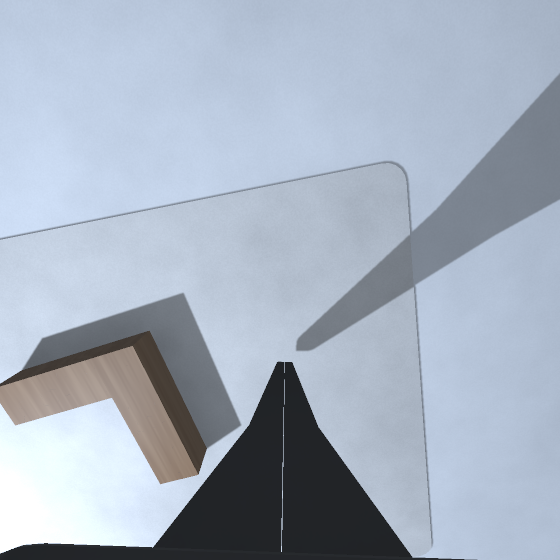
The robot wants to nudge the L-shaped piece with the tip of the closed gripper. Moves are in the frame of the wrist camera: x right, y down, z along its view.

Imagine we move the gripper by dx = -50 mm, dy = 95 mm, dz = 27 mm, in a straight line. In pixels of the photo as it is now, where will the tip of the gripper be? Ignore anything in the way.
(203, 506)

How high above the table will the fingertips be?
7 mm

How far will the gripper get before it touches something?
All the way

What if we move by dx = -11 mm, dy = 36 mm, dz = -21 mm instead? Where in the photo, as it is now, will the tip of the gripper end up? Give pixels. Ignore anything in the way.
(261, 460)

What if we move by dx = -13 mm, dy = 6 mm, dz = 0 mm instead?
(258, 378)
